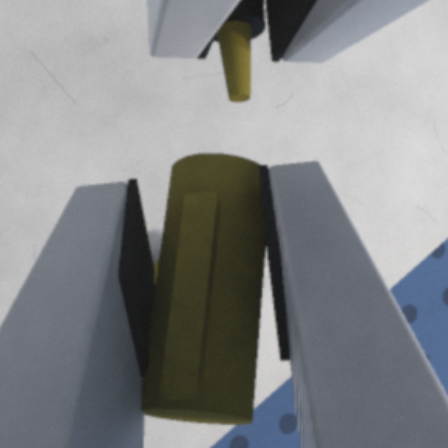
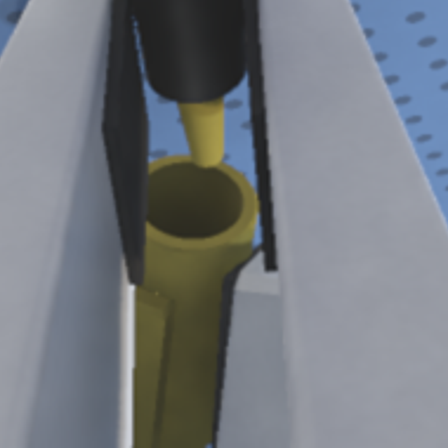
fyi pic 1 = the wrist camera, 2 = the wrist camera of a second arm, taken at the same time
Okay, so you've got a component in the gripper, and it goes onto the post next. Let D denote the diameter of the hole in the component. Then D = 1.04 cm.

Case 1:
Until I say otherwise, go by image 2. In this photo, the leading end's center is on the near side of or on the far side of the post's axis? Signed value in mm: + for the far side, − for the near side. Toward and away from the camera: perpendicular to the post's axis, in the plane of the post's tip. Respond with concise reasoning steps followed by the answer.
Image 2: leading end at (190, 199), post at (207, 154)
Image 1: leading end at (221, 172), post at (239, 98)
Let g be the gap along the axis, d the offset away from image 2's camera, and s the offset to the right in image 2
s ≈ -2.0 mm
In image 2 it looks 3.9 mm out along the axis: 0.7 g - 0.71 d - 0.01 s = 3.9
In image 1 it looks 9.6 mm out along the axis: 0.93 g + 0.35 d + 0.13 s = 9.6
Solving: g = 9.2 mm, d = 3.6 mm
So: 3.6
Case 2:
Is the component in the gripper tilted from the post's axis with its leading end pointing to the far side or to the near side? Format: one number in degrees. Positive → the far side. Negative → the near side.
2
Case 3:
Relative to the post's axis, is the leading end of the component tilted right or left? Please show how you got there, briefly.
Leading end at (190, 199)
30 mm back along its center line: (166, 401)
If it were straight, that would be at (216, 388)
The difference has a component of 50.5 px left
At about 9.25 px/mm, that's 50.5 / 9.25 = 5.5 mm
Its tail end leans asin(5.5 / 30) = 11° that way, so its leading end points right
So: Right
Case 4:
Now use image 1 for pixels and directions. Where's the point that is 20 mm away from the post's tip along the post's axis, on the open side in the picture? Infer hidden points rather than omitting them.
(251, 246)
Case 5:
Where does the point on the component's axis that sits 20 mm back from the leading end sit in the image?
(205, 324)
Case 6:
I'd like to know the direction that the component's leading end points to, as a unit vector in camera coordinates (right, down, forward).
[0.08, -0.89, 0.45]
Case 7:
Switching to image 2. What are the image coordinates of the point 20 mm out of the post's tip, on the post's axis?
(224, 298)
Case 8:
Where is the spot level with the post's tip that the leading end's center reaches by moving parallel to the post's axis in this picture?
(181, 130)
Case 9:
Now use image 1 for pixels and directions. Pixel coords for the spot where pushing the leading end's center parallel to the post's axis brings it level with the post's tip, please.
(217, 107)
